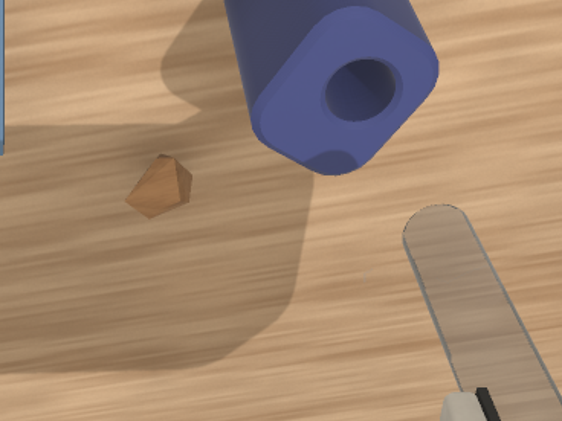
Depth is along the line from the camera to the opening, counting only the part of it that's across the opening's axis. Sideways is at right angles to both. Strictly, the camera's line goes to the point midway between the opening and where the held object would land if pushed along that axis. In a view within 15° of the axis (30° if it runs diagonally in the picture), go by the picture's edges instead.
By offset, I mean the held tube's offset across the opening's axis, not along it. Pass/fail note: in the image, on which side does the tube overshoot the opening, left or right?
Right

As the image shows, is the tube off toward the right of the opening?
Yes

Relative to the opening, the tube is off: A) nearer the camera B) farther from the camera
B

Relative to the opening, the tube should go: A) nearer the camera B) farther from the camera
A

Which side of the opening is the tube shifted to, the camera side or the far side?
The far side, 7.2 mm.

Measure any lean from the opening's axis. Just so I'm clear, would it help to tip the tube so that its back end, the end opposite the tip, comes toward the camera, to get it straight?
No

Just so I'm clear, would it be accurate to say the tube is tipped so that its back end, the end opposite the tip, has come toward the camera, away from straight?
Yes

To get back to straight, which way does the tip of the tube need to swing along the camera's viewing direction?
Toward the camera
